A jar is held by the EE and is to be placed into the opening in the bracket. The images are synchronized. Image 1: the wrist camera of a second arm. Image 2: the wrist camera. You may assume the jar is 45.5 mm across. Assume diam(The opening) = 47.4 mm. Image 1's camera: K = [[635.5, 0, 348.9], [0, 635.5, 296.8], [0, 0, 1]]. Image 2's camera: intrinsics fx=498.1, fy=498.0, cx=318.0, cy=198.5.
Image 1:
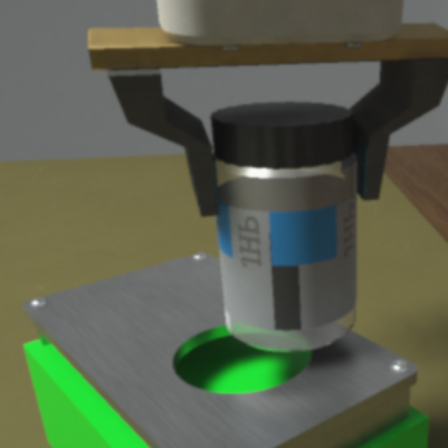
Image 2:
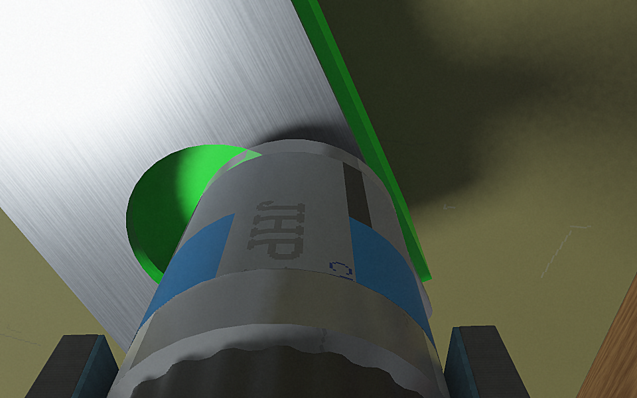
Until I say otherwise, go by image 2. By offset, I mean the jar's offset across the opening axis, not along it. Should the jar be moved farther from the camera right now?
Yes
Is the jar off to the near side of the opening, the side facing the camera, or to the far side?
near
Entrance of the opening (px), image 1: (243, 354)
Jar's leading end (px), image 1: (292, 321)
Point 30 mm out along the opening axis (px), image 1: (236, 274)
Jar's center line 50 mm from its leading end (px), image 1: (285, 183)
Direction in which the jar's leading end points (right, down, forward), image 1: [0.00, 0.90, 0.43]
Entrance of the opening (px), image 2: (223, 234)
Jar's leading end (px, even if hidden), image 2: (296, 229)
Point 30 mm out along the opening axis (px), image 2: (197, 314)
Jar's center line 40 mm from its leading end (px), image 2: (287, 358)
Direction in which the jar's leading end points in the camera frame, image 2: [0.00, -0.45, 0.89]
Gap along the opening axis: 6.9 mm
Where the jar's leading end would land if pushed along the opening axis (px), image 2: (298, 215)
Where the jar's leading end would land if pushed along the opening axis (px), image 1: (292, 339)
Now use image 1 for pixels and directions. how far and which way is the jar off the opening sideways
17.5 mm right
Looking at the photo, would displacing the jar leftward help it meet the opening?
Yes
